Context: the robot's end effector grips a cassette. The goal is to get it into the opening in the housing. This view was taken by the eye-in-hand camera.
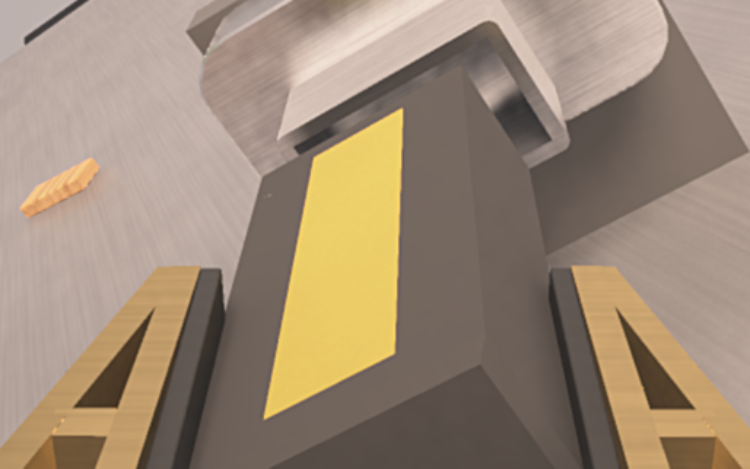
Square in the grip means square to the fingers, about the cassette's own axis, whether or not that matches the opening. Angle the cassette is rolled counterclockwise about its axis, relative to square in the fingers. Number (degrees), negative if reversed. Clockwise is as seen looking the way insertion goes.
32
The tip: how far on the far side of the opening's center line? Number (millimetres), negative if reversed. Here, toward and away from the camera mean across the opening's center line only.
-0.4
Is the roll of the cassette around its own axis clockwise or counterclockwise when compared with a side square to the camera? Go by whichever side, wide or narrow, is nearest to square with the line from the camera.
Counterclockwise
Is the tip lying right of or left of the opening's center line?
Left
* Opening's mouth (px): (422, 143)
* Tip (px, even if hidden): (394, 167)
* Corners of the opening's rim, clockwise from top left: (292, 147), (486, 37), (552, 140), (362, 242)
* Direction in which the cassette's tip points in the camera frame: [0.03, -0.35, 0.93]
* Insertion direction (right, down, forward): [0.03, -0.35, 0.93]
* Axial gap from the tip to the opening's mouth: 8.4 mm
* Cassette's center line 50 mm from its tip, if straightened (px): (385, 402)
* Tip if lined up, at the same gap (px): (422, 170)
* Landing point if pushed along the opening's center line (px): (396, 140)
